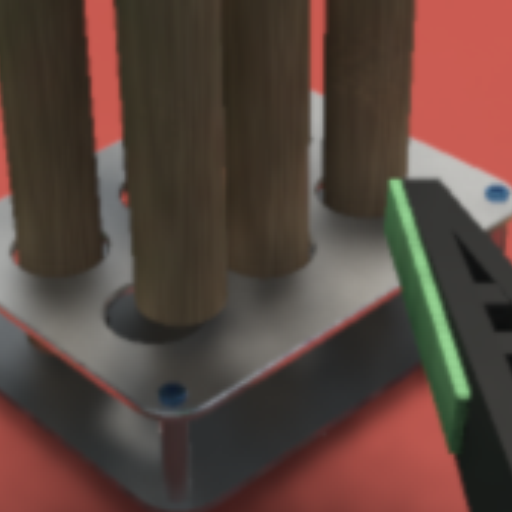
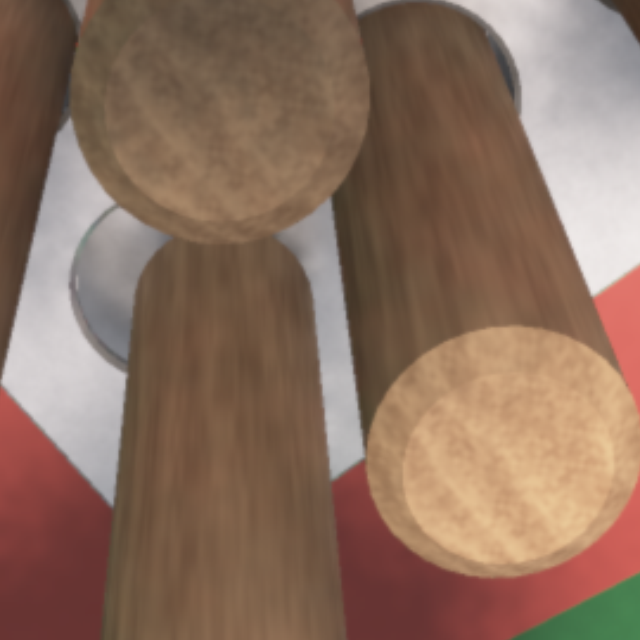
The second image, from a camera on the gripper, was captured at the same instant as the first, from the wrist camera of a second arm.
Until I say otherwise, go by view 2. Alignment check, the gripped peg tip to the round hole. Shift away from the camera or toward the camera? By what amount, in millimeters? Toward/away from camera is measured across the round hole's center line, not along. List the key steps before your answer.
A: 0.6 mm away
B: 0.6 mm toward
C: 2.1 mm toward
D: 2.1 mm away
View 2: leading end at [223, 301], round hole at [173, 288]
View 1: leading end at [181, 305], round hole at [155, 310]
Let g be the gap along the axis, d the offset away from view 2's camera, and s the offset to the right in view 2
s ≈ 4.6 mm
In view 2 it looks 0.9 mm out along the axis: 0.35 g + 0.94 d - 0.03 s = 0.9
In view 1 it looks 0.6 mm out along the axis: 0.79 g - 0.61 d - 0.01 s = 0.6
Solving: g = 1.3 mm, d = 0.6 mm
Final answer: B
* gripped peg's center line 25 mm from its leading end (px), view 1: [176, 186]
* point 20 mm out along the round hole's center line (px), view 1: [150, 216]
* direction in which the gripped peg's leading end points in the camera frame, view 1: [0.06, 0.84, 0.54]
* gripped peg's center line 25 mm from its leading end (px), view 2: [223, 412]
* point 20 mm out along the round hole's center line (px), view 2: [168, 374]
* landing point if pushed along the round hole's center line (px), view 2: [223, 296]
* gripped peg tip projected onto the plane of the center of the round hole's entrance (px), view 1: [181, 311]
